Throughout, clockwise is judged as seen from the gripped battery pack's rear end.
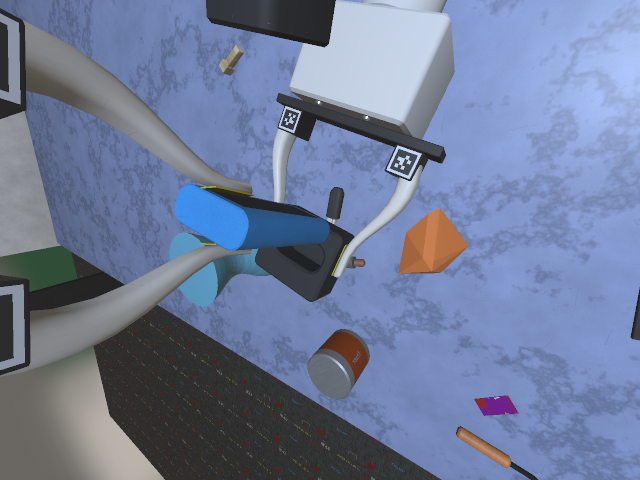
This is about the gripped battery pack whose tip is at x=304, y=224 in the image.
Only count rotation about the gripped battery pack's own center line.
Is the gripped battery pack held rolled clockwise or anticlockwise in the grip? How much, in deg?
clockwise, 24°
